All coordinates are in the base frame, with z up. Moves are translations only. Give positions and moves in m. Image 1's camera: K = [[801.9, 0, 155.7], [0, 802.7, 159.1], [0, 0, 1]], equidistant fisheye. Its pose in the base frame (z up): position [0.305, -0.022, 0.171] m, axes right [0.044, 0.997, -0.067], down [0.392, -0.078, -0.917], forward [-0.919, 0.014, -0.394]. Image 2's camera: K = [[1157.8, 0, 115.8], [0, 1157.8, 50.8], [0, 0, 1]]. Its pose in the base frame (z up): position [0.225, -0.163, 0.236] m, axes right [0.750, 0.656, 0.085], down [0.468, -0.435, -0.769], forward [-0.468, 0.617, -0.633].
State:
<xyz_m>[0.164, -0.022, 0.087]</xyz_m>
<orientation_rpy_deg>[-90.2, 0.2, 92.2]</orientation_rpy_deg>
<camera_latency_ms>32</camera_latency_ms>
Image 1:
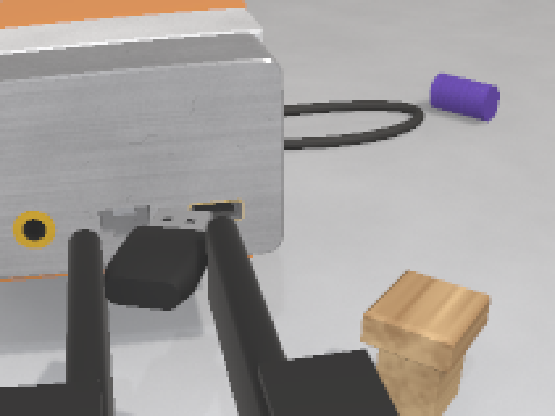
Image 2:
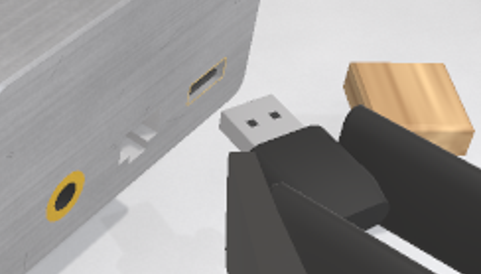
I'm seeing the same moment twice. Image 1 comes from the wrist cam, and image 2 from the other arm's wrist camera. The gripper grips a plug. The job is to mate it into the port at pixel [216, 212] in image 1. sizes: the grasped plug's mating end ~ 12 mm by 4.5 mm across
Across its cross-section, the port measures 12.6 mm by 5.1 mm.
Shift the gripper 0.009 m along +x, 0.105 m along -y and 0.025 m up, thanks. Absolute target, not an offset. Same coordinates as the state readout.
[0.173, -0.127, 0.112]

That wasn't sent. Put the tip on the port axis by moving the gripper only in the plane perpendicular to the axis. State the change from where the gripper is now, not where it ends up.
[0.000, 0.009, -0.007]
